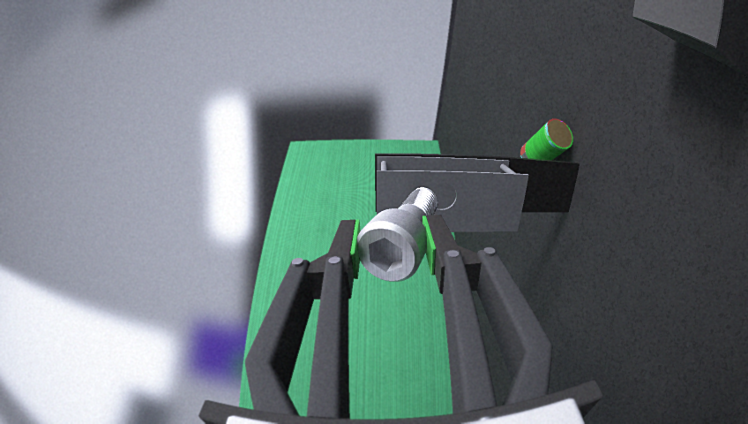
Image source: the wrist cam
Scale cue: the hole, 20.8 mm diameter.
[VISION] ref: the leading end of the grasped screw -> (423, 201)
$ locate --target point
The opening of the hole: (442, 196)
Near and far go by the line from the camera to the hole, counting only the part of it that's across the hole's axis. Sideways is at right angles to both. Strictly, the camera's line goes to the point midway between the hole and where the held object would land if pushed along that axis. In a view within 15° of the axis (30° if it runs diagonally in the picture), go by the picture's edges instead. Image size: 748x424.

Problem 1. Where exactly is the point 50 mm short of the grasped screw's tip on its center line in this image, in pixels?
(400, 234)
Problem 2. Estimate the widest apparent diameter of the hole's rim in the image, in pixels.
29 px
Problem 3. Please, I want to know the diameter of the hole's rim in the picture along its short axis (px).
26 px
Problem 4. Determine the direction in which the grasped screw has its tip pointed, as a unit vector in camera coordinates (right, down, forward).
[0.39, -0.37, 0.85]
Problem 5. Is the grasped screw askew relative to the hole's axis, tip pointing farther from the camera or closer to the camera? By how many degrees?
farther, 11.5°
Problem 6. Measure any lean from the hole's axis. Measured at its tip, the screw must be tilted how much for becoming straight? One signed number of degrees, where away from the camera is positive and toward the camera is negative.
-11.5°
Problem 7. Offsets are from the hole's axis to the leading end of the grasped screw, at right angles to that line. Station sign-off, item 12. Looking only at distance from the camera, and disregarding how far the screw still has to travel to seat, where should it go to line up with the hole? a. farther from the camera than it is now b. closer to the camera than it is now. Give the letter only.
a
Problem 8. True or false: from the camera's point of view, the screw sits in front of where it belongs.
True
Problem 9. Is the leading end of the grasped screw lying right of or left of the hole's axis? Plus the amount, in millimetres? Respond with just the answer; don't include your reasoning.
left, 13.1 mm
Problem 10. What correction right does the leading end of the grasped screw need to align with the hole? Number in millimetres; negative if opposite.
13.1
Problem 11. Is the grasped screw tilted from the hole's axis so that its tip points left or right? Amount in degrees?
right, 18.4°
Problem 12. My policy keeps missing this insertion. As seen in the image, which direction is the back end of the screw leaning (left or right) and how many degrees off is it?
Left, 18.4 degrees
